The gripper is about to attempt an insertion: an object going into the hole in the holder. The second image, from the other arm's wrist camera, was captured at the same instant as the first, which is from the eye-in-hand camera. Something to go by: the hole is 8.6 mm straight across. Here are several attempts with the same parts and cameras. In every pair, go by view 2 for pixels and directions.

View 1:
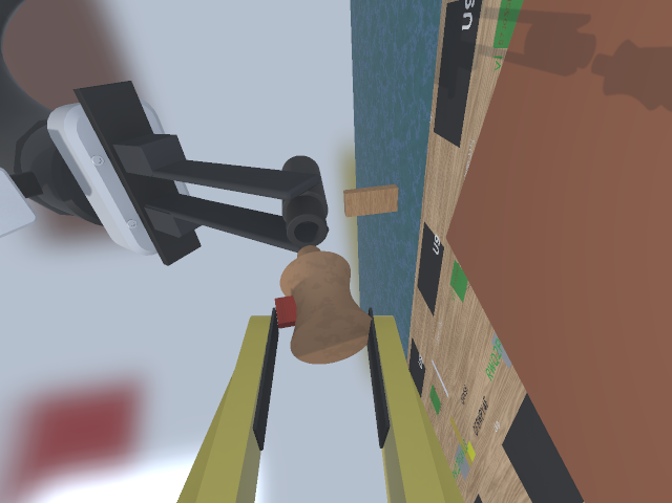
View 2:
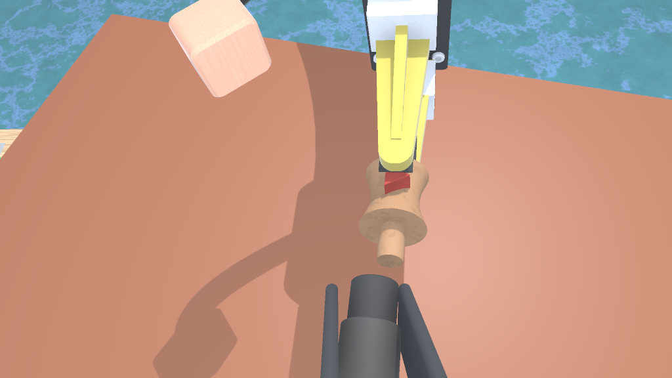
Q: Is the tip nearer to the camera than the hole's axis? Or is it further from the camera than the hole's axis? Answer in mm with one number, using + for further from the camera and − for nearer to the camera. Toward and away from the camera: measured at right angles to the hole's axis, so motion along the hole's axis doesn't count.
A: -0.4
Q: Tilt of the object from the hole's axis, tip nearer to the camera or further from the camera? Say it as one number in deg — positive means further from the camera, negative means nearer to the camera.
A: -7

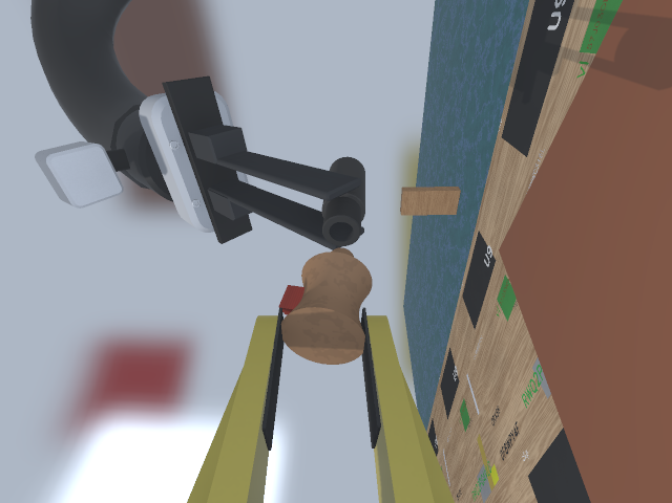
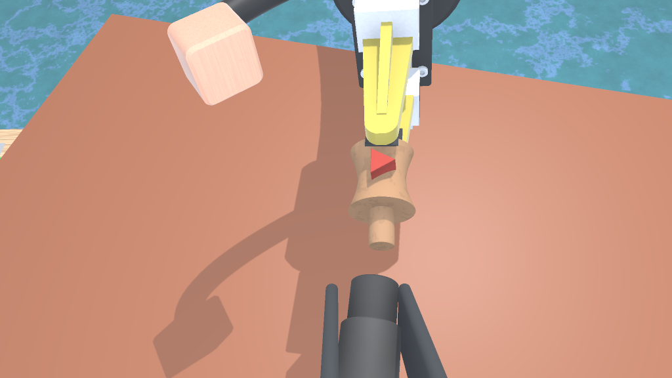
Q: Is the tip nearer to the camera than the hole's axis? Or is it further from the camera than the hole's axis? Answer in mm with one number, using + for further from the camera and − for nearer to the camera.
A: 0.9
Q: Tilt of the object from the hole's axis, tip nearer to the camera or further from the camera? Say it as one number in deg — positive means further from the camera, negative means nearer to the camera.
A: 5
